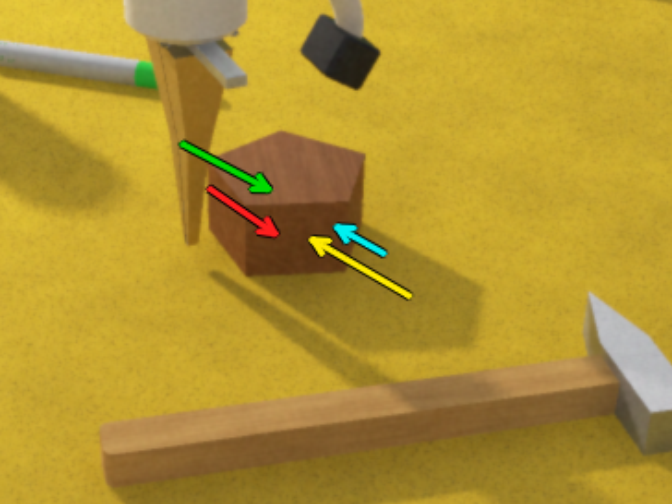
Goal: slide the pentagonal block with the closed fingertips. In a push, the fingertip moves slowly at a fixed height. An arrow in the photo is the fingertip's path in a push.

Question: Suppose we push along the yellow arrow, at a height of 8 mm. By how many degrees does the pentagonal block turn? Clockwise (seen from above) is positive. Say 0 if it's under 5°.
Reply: 0
